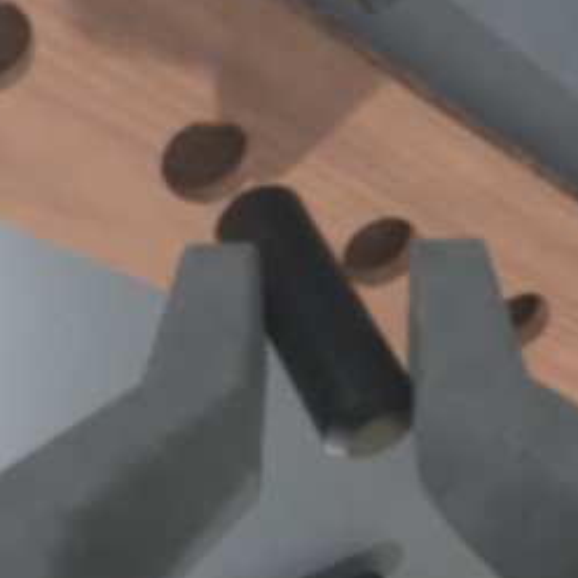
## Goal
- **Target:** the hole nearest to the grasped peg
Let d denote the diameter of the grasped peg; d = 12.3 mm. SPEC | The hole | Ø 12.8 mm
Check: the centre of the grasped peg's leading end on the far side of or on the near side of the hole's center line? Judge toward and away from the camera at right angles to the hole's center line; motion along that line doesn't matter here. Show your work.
Tip at (253, 210), hole at (208, 162)
Gap along the axis ≈ 7.2 mm
Pushed straight in, it lands at (239, 181)
Its miss has a component of 29.9 px to the far side
Scale that way ≈ 6.35 px/mm
Offset = 29.9 / 6.35 = 4.7 mm
So: far side

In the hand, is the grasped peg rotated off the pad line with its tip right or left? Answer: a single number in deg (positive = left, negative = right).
25

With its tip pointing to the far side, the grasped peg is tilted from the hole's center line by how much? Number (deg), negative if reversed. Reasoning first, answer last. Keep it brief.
If it were straight, the grasped peg would be seen about 36° from end-on
It's seen about 52° from end-on
Its rear end leans 52 - 36 = 16° to the far side, so its tip points to the near side
So: -16
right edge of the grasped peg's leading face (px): (282, 194)
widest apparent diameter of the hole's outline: 97 px
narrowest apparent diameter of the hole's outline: 82 px
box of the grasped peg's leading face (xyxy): [222, 185, 283, 234]
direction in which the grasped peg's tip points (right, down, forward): [-0.43, -0.75, 0.50]
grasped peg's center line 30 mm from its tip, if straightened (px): (325, 357)
